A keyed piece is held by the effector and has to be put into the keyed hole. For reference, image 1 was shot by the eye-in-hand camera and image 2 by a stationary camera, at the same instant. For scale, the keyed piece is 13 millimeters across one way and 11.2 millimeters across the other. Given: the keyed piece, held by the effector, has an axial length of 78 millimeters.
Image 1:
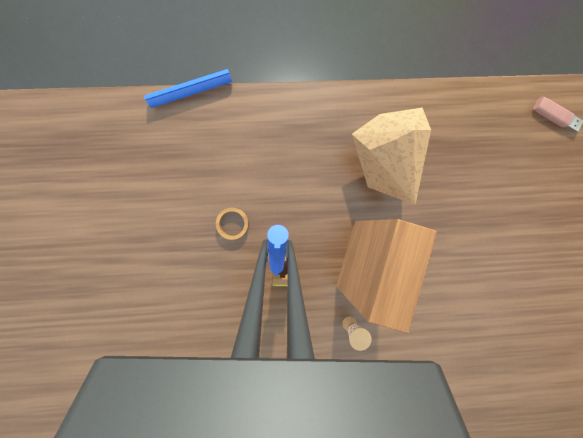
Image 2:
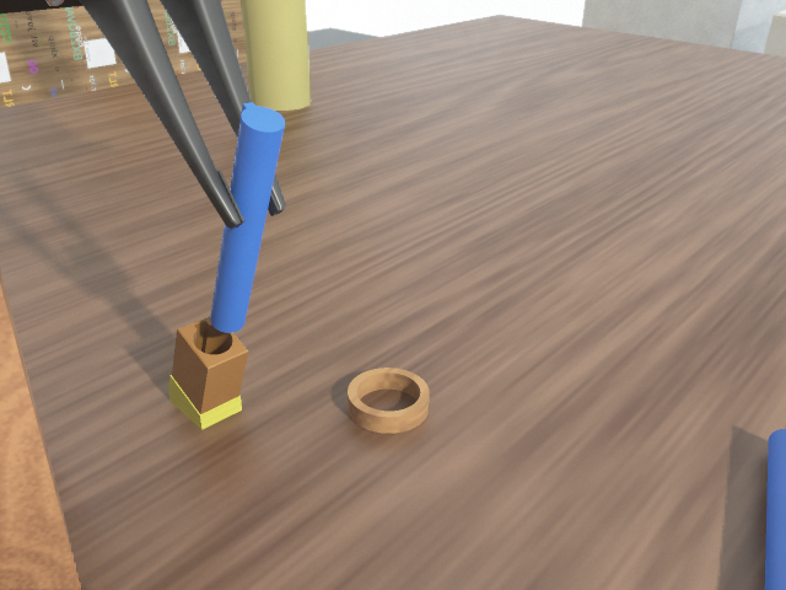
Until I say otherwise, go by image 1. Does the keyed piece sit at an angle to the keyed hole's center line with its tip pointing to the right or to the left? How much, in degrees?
0°
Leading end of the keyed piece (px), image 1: [276, 266]
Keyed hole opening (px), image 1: [282, 267]
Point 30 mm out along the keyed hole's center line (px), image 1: [283, 259]
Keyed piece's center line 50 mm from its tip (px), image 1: [277, 249]
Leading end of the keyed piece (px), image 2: [227, 319]
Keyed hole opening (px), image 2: [213, 339]
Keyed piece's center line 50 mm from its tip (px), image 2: [248, 202]
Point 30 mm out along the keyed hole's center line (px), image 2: [223, 275]
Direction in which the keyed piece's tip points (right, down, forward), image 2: [-0.27, 0.68, 0.68]
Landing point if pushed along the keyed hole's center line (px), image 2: [225, 332]
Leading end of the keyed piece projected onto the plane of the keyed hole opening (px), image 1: [276, 268]
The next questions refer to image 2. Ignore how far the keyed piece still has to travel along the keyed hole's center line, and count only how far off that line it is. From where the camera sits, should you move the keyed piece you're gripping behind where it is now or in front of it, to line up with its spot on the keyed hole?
In front
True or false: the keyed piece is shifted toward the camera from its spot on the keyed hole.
False
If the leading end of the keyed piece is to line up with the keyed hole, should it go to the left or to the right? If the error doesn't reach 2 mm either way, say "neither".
Left
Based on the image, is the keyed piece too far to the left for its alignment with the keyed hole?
No
